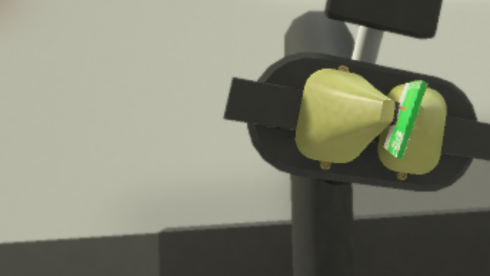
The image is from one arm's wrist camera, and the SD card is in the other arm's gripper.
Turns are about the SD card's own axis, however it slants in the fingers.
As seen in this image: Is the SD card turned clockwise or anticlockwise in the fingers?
Clockwise
